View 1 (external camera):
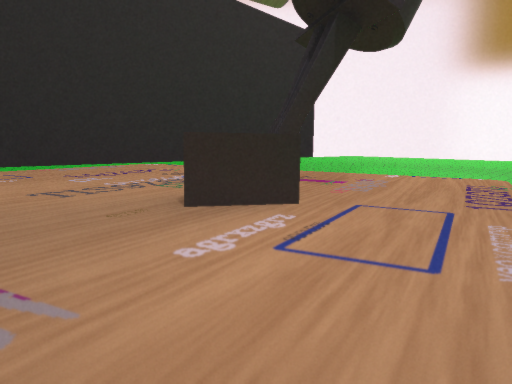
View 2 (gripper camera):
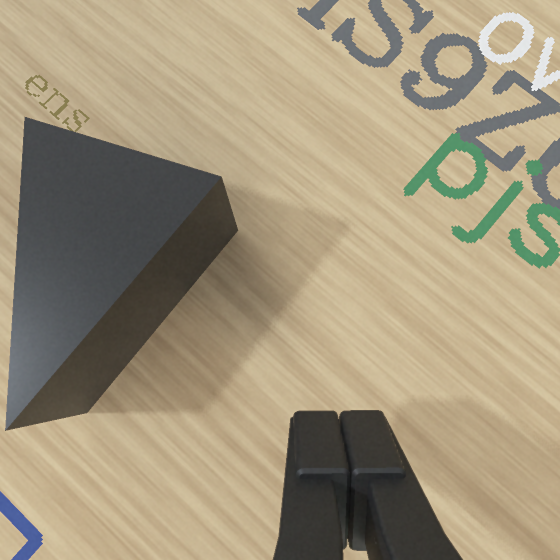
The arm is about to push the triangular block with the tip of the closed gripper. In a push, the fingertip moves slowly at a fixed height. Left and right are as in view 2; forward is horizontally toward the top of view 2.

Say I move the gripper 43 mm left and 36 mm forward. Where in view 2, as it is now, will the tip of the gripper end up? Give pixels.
(113, 254)

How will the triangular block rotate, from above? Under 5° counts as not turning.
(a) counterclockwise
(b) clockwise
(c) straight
c

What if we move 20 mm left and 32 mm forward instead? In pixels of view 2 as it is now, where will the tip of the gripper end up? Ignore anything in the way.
(229, 272)
